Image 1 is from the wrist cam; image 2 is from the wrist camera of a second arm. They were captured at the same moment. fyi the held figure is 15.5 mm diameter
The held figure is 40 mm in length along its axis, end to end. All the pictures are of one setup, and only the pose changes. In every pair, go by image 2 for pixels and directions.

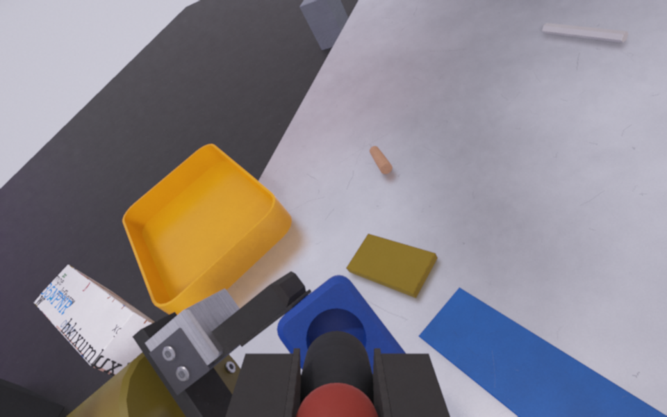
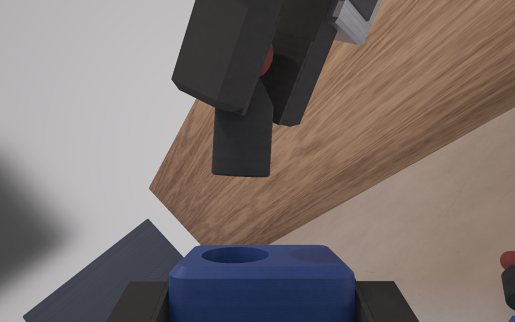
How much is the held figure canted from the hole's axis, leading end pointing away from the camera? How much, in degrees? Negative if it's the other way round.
3.1
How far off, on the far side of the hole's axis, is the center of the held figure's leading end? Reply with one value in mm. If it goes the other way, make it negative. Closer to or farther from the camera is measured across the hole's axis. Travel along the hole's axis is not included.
-1
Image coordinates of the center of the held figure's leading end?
[240, 175]
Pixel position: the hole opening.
[235, 254]
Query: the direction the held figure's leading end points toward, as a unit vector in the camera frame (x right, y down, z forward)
[-0.05, 1.00, -0.02]

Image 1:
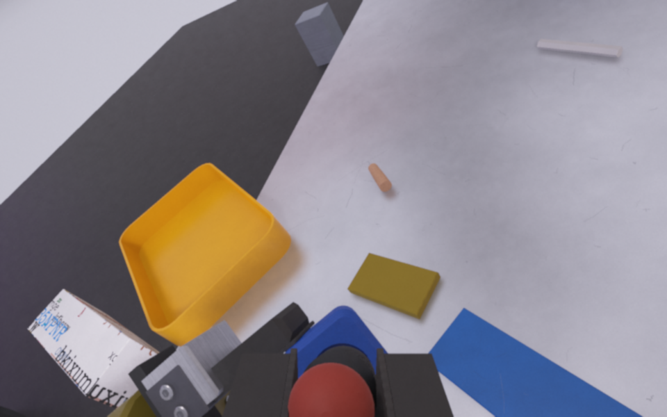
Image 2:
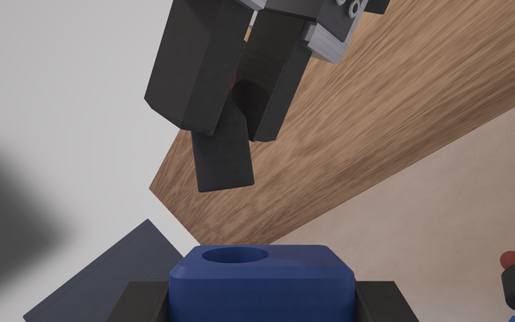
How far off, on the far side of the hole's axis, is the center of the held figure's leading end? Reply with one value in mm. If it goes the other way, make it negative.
2
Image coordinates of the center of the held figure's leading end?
[226, 188]
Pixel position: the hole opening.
[235, 254]
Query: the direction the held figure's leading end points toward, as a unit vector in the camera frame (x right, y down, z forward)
[0.14, 0.99, -0.07]

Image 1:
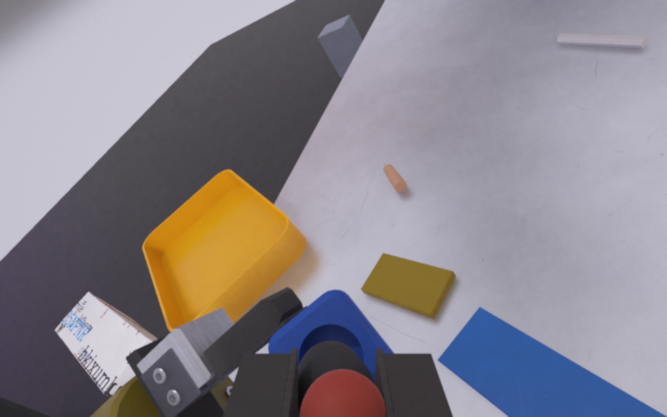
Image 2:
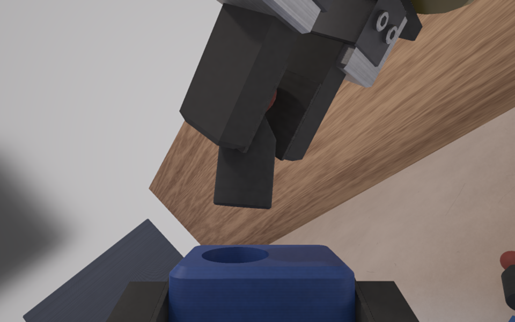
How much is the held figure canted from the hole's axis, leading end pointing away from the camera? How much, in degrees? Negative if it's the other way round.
-6.1
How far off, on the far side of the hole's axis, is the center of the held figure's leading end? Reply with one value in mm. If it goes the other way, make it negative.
-1
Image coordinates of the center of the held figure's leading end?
[242, 206]
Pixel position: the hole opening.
[235, 254]
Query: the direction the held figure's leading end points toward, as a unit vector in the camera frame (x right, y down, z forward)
[-0.08, 0.98, -0.18]

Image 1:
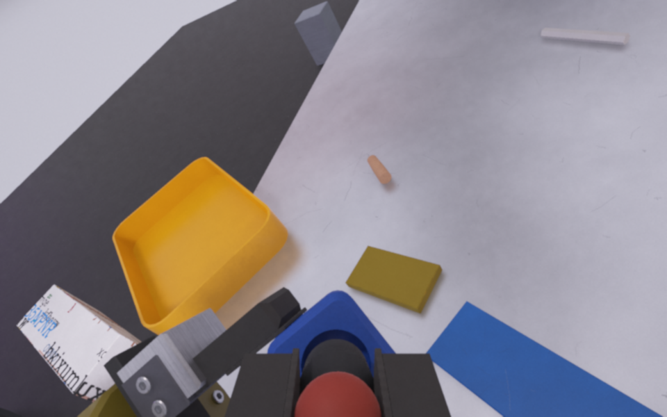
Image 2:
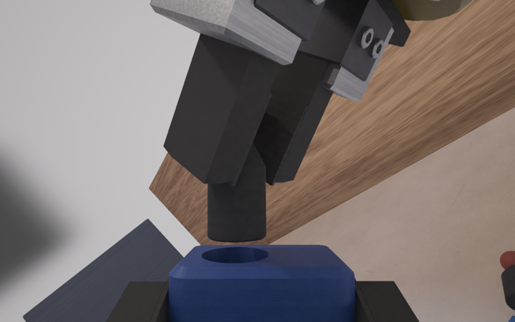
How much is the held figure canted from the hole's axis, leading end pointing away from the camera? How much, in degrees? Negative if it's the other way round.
-0.3
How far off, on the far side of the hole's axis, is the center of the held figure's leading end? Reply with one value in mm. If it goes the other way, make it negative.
0
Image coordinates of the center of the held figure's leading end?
[237, 237]
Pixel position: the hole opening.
[235, 254]
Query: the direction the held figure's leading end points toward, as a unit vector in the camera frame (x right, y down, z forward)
[0.01, 1.00, -0.08]

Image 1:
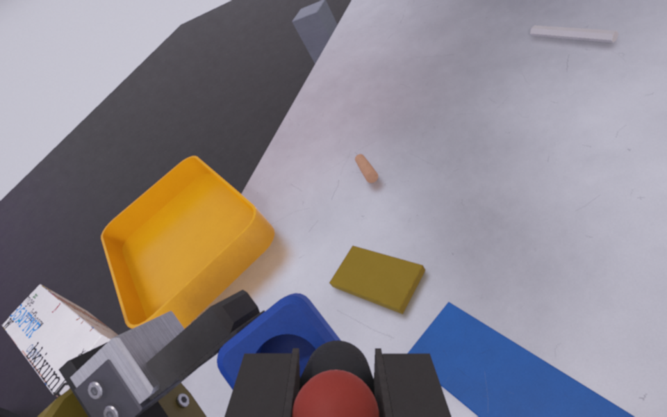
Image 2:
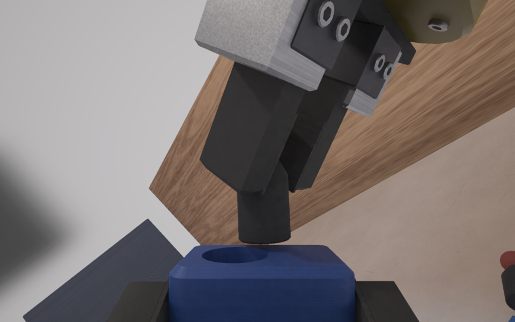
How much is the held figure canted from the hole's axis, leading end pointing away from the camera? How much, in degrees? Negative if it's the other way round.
-0.1
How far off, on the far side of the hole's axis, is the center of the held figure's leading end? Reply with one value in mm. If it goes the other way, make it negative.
10
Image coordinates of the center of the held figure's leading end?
[264, 239]
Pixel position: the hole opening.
[235, 254]
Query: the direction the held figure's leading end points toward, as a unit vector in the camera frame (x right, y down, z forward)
[0.04, 1.00, -0.07]

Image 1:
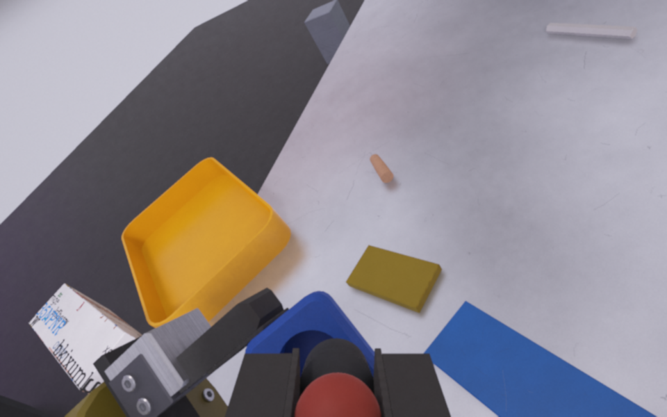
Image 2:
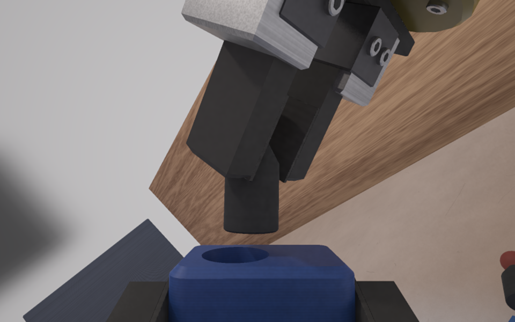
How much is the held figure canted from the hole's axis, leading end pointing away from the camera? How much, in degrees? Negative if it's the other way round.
-1.4
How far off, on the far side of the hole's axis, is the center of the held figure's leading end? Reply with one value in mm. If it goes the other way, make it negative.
5
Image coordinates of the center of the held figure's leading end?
[251, 230]
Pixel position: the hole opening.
[235, 254]
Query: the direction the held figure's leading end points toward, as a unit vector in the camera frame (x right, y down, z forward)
[-0.02, 0.99, -0.10]
